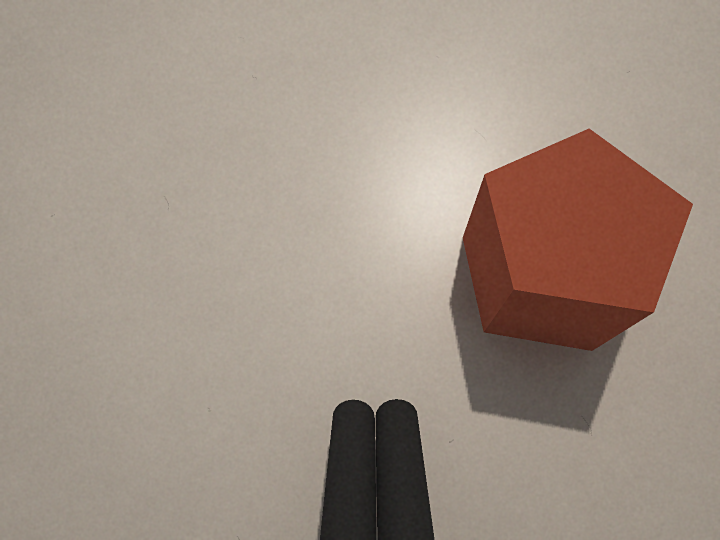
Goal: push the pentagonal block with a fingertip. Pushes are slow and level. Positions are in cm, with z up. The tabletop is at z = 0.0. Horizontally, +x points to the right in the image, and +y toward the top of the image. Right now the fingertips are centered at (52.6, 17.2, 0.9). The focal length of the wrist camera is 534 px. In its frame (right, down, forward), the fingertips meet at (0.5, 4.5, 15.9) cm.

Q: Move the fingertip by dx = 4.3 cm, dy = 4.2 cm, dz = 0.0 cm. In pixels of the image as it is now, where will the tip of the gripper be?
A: (505, 284)

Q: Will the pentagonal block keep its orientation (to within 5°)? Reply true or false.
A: true
